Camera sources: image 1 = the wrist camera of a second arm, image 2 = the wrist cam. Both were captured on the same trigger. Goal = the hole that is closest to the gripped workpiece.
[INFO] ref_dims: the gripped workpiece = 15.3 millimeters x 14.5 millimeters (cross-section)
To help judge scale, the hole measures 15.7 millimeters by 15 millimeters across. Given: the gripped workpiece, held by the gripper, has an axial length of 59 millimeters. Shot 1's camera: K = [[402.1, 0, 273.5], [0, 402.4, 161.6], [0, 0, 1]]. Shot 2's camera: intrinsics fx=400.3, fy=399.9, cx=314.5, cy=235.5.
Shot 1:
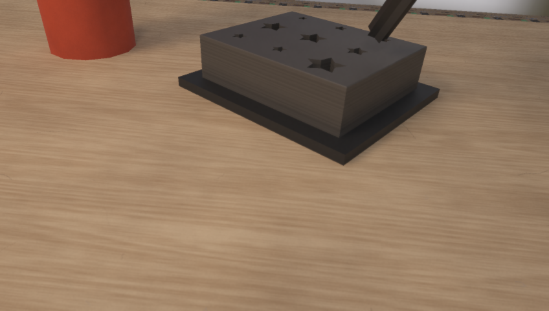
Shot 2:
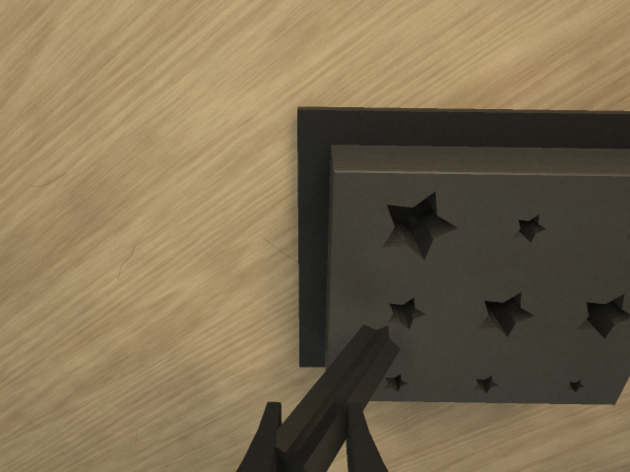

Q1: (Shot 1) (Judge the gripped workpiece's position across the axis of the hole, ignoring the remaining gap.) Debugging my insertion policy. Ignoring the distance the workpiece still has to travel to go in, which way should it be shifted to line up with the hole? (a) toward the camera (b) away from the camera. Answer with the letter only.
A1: b
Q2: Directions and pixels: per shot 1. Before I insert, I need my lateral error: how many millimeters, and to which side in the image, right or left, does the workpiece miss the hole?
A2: 11.1 mm, right
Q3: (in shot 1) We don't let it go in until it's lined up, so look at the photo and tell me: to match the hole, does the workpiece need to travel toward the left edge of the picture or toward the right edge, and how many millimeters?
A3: Toward the left edge, 11.1 mm
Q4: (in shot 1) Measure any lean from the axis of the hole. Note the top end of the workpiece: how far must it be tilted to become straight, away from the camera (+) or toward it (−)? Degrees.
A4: 20°
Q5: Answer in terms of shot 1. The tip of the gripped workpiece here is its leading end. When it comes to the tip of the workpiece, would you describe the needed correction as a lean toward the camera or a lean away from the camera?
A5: Toward
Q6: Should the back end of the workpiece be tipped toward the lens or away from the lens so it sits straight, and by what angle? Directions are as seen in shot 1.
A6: Away from the lens, 20°
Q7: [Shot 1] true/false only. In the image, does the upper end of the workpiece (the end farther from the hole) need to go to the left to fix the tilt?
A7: true
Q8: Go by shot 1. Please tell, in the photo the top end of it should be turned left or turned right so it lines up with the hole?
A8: left
